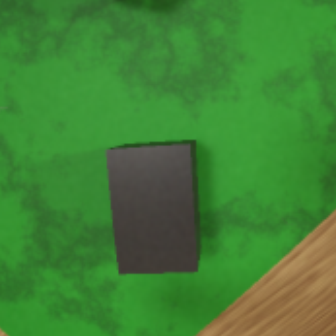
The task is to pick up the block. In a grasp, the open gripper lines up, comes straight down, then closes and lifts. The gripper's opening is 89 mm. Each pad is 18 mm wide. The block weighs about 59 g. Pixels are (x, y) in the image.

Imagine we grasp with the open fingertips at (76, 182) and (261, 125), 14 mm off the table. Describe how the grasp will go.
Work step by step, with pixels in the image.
Way in: clear.
The fingers overlap it by 21 mm from their tips.
Width at the pads: 38 mm
Once gripped, the pads press on it about 10° from head-on.
Weight: about 59 g
Center of mass: (158, 203), 22 mm horizontally from the middle of where it's gripped
The pads can hold that.
Answer: It's held firmly, and lifts cleanly.
